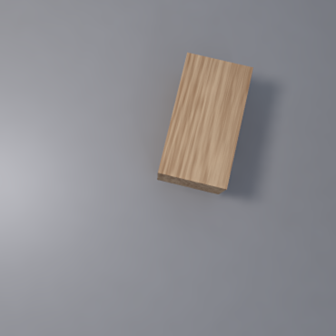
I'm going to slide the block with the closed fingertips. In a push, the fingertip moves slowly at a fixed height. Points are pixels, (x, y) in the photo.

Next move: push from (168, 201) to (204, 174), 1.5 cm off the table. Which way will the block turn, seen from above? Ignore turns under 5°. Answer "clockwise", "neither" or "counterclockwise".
counterclockwise
